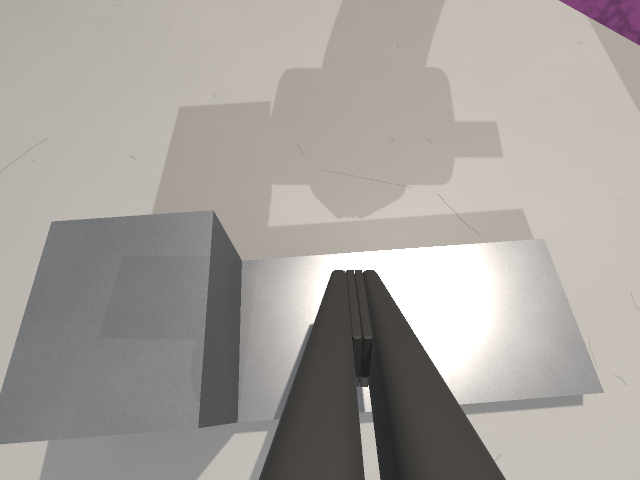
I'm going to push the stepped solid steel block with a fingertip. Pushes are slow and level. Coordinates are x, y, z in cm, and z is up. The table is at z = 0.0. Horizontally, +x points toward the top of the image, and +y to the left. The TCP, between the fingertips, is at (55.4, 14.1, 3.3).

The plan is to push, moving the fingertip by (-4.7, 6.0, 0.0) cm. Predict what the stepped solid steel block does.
It slides, and turns clockwise by about 20° (seen from above).
